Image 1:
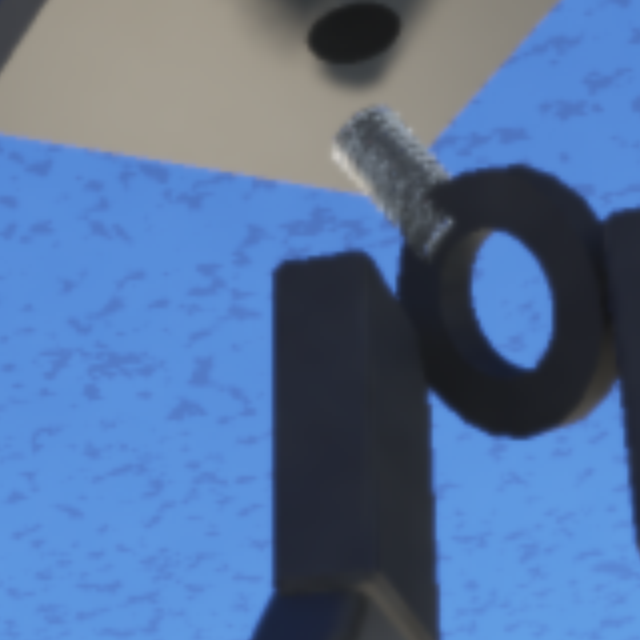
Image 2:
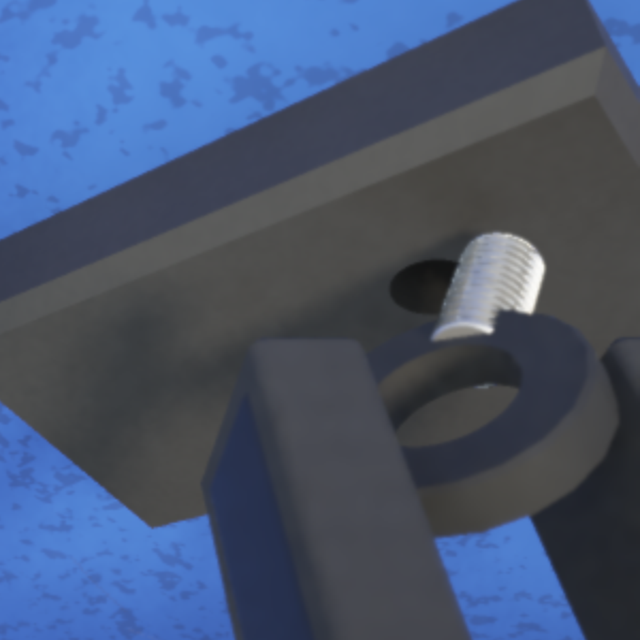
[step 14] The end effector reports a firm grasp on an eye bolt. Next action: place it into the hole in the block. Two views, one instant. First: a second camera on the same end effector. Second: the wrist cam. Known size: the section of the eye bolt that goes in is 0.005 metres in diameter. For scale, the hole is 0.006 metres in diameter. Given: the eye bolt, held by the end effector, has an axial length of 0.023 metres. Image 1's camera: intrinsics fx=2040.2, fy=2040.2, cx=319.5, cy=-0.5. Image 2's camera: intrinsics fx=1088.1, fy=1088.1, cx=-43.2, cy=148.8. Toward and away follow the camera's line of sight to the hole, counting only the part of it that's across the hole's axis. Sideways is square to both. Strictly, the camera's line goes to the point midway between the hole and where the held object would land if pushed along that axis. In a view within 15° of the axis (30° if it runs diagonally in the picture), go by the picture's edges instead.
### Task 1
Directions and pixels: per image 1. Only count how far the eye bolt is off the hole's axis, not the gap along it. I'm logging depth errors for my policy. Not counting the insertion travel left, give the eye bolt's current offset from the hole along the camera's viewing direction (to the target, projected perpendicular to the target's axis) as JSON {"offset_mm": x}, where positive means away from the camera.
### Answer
{"offset_mm": 6.6}
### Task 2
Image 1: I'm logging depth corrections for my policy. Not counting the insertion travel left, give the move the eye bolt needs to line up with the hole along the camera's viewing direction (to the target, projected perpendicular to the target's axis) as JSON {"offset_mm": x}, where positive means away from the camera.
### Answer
{"offset_mm": -6.6}
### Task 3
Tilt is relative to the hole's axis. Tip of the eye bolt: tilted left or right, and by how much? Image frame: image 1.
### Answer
Left by 23.6°
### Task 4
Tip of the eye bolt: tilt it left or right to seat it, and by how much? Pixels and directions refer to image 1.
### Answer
Right by 23.6°
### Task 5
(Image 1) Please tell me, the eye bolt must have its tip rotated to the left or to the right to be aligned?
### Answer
To the right.
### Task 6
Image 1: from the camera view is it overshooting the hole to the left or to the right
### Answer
to the left
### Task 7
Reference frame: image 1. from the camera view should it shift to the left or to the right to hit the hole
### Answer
to the right
